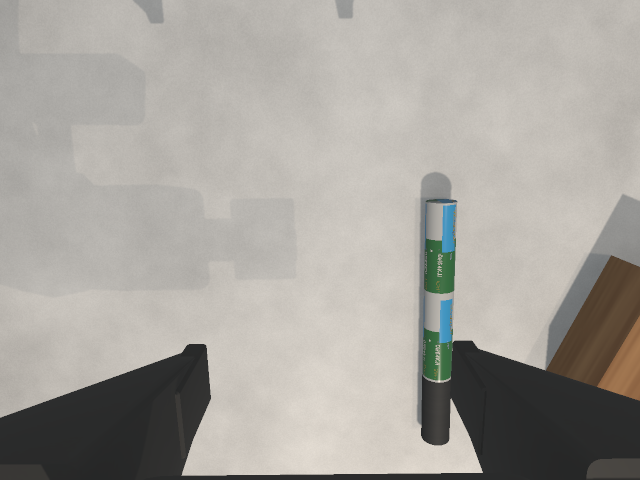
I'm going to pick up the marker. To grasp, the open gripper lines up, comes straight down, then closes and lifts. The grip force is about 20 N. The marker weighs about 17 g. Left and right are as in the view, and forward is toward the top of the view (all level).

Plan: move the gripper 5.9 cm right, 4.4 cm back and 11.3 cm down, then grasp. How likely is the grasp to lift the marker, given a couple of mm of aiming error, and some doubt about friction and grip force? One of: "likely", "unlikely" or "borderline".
borderline

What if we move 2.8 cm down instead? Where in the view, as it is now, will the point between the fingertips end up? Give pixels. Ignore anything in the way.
[328, 329]

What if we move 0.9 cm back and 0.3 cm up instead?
[329, 403]

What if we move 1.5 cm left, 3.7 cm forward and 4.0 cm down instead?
[284, 215]

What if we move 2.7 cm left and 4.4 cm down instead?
[256, 310]

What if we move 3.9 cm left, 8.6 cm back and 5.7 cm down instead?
[241, 479]

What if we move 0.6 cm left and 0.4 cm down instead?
[309, 364]

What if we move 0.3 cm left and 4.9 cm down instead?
[319, 306]

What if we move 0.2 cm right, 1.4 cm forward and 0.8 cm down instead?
[337, 313]
